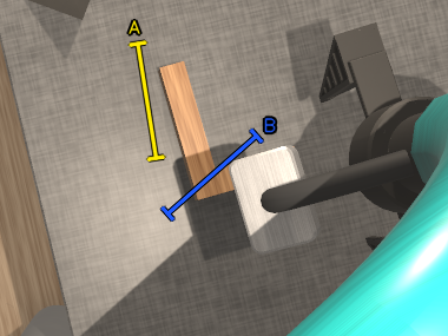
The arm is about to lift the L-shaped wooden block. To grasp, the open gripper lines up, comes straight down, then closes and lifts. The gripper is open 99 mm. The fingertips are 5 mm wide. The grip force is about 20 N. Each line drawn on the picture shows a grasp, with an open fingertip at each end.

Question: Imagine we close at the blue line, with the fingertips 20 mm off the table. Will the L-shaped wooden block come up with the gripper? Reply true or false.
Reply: true
